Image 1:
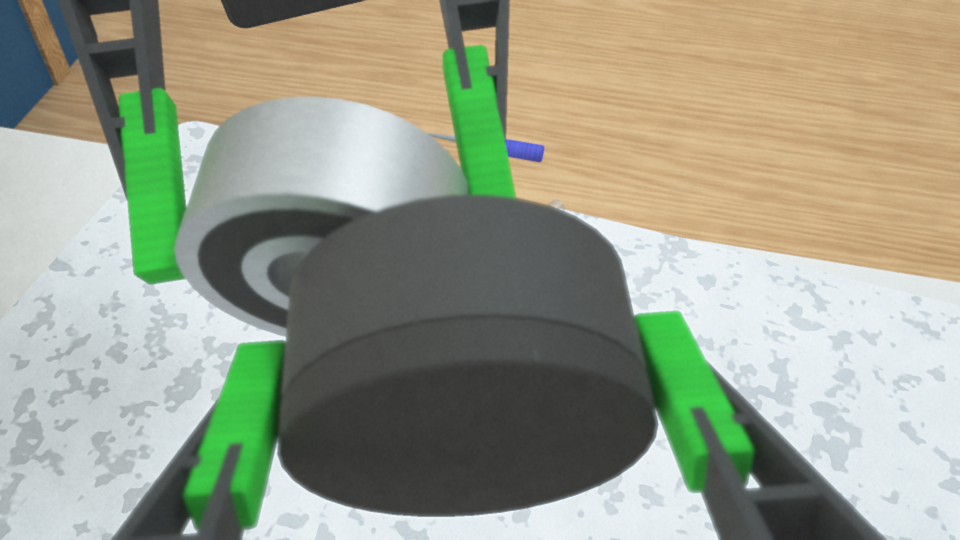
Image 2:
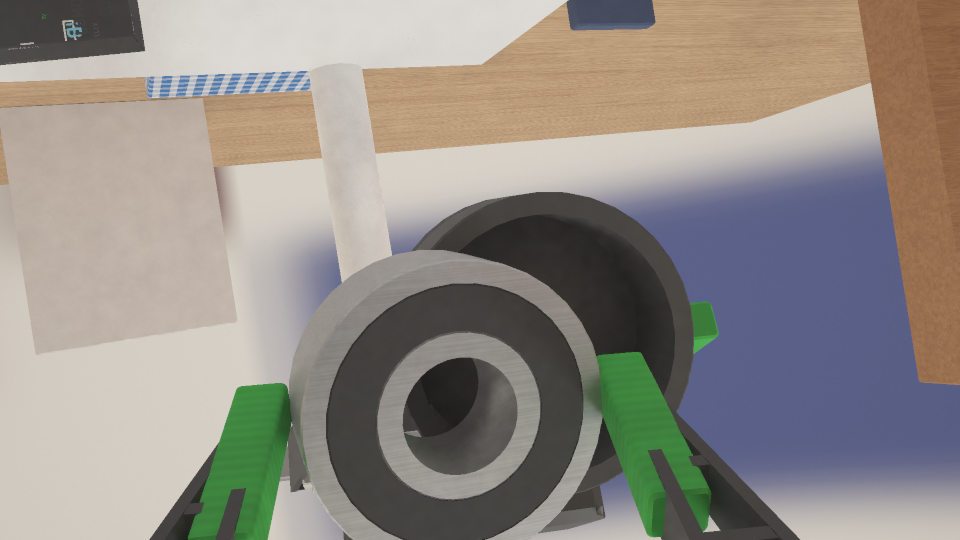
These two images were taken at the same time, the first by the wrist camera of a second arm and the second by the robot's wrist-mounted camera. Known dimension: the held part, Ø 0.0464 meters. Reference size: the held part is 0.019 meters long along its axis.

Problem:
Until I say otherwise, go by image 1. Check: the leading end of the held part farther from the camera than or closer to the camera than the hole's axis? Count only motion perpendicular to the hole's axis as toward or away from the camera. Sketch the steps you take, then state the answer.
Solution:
Image 1: leading end at [321, 281], hole at [459, 302]
Image 2: leading end at [428, 386], hole at [549, 347]
Let g be the gap along the axis, d the offset away from image 1's camera, and s the offset to the right in image 1
s ≈ -22.7 mm
In image 1 it looks 5.1 mm out along the axis: 0.84 g - 0.54 d - 0.06 s = 5.1
In image 2 it looks 16.2 mm across the axis (down is positive): -0.75 d - 0.66 s = 16.2
Solving: g = 3.4 mm, d = -1.6 mm
Answer: Closer
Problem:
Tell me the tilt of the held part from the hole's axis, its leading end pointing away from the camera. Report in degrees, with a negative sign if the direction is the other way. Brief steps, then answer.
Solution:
Leading end at [321, 281]
10 mm back along its center line: [331, 231]
If it were straight, that would be at [323, 233]
The difference has a component of 2.3 px closer to the camera
At about 3.65 px/mm, that's 2.3 / 3.65 = 0.6 mm
Its tail end leans asin(0.6 / 10) = 3° that way, so its leading end points farther from the camera
Answer: 3
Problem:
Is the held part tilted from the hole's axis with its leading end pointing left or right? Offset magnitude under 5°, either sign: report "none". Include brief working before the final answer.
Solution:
Leading end at [321, 281]
10 mm back along its center line: [331, 231]
If it were straight, that would be at [323, 233]
The difference has a component of 7.9 px right
At about 5.92 px/mm, that's 7.9 / 5.92 = 1.3 mm
Its tail end leans asin(1.3 / 10) = 7° that way, so its leading end points left
Answer: Left
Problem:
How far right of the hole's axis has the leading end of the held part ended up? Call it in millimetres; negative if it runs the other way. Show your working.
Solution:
Leading end at [321, 281], hole at [459, 302]
Gap along the axis ≈ 3.6 mm
Pushed straight in, it lands at [320, 299]
Its miss has a component of 139.1 px left
Scale that way ≈ 6.13 px/mm
Offset = 139.1 / 6.13 = 22.7 mm
Answer: -22.7
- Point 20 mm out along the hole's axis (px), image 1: [452, 210]
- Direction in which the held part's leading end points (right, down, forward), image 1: [-0.06, 0.84, -0.54]
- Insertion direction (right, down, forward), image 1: [0.08, 0.81, -0.58]
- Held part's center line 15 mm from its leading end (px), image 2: [453, 409]
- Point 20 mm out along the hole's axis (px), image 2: [583, 367]
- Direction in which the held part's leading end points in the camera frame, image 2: [-0.31, -0.09, 0.95]
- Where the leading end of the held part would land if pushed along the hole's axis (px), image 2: [426, 382]
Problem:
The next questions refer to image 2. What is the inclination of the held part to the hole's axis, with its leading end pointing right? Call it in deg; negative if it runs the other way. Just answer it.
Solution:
-8
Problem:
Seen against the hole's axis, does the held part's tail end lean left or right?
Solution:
Right
